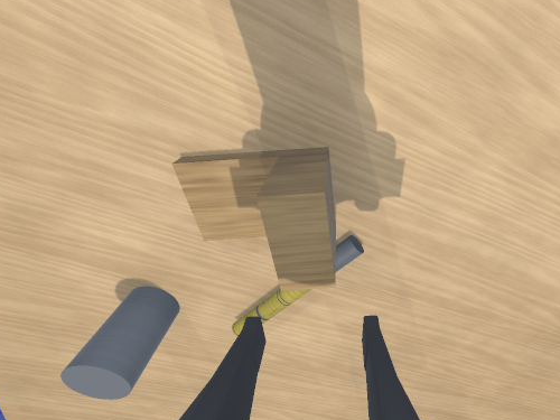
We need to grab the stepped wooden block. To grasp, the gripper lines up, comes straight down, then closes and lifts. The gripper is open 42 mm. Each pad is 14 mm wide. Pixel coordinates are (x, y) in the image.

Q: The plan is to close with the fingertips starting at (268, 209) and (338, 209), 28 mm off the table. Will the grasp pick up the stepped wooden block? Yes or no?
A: Yes
